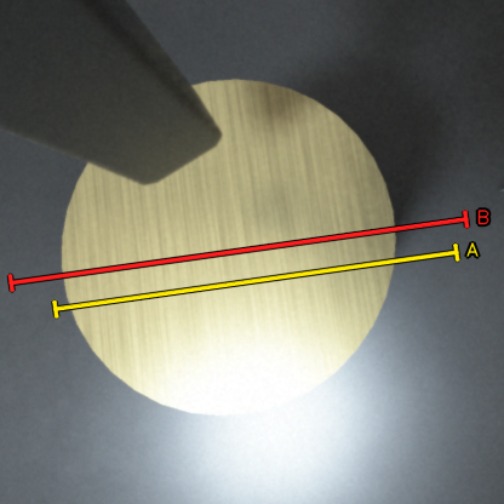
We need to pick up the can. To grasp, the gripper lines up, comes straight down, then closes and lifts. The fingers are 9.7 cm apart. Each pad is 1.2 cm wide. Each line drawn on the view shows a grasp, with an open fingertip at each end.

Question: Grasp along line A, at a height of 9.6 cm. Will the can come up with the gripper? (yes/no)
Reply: yes
